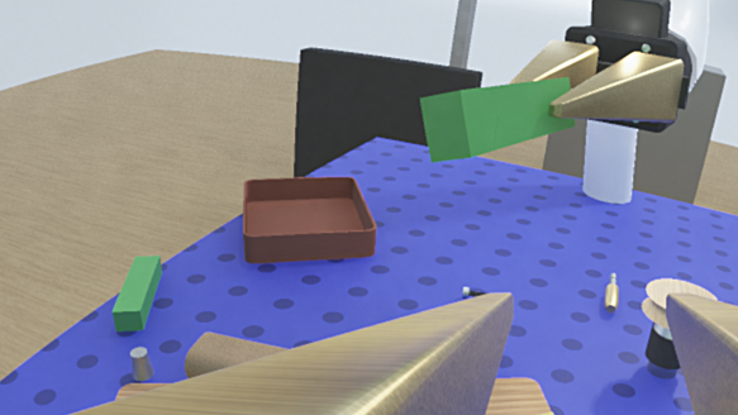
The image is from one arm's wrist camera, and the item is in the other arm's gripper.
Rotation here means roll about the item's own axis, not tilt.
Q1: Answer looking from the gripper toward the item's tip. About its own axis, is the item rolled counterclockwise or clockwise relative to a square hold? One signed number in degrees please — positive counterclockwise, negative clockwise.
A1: -16

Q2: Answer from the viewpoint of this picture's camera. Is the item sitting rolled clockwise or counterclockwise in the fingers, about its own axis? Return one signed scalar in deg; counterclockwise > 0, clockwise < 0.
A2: 16

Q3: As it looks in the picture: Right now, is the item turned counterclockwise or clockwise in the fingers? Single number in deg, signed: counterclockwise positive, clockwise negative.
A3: 16
